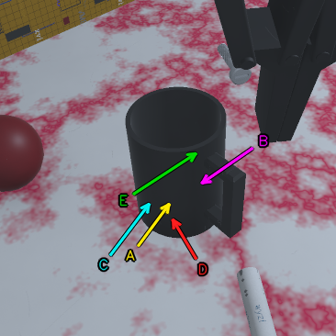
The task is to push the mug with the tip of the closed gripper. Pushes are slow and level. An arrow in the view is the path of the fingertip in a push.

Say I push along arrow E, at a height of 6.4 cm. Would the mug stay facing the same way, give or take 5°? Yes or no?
No
